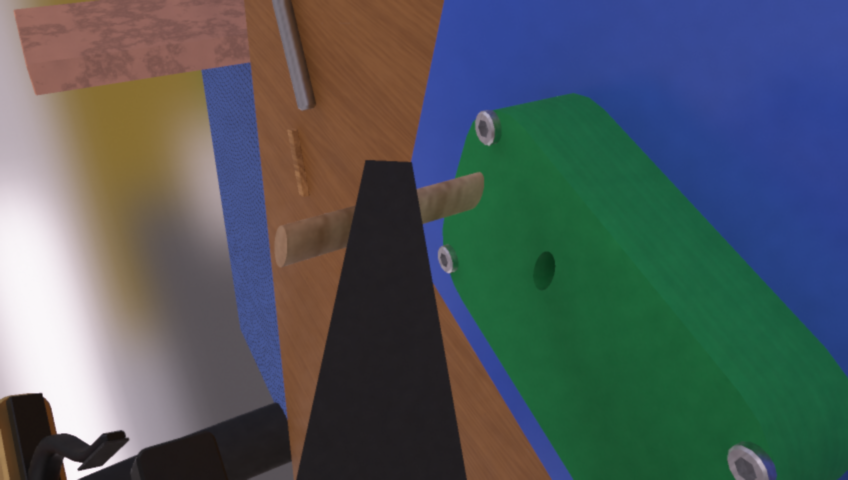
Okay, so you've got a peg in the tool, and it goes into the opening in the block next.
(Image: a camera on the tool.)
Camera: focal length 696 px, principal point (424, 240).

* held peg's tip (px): (474, 191)
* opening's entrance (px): (543, 271)
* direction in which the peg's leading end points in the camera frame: [0.81, -0.26, 0.53]
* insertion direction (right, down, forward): [0.88, -0.26, 0.41]
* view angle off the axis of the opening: 58 degrees
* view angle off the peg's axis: 53 degrees
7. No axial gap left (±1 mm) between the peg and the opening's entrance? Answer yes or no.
no
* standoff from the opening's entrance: 6.7 mm
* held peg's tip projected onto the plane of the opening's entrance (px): (510, 181)
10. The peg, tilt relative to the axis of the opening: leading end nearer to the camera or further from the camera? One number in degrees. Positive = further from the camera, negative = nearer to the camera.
8
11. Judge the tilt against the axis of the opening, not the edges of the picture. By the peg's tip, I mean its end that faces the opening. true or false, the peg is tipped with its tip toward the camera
false
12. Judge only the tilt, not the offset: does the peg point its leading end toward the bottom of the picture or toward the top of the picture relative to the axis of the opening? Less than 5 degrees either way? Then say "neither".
neither
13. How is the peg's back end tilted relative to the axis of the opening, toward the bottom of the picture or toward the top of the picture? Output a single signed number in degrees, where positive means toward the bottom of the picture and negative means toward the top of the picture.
1
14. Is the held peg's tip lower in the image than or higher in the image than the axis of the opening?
higher
